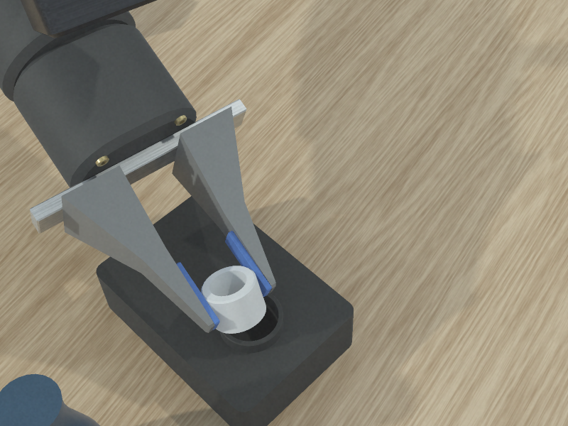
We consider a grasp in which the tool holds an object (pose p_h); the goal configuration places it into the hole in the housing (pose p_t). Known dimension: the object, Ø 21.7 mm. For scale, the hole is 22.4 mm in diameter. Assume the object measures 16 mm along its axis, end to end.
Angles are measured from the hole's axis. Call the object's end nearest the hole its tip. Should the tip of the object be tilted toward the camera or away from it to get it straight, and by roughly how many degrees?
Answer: Away from the camera, 20°
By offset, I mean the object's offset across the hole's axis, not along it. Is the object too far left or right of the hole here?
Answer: left
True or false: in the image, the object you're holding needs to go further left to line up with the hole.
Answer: False
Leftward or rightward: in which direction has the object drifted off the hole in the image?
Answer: Leftward
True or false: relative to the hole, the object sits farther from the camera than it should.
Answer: False
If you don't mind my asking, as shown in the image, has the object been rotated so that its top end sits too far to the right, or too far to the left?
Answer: Its top end sits 9° too far to the left.
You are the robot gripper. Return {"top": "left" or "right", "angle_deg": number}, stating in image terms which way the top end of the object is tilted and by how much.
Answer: {"top": "left", "angle_deg": 9}
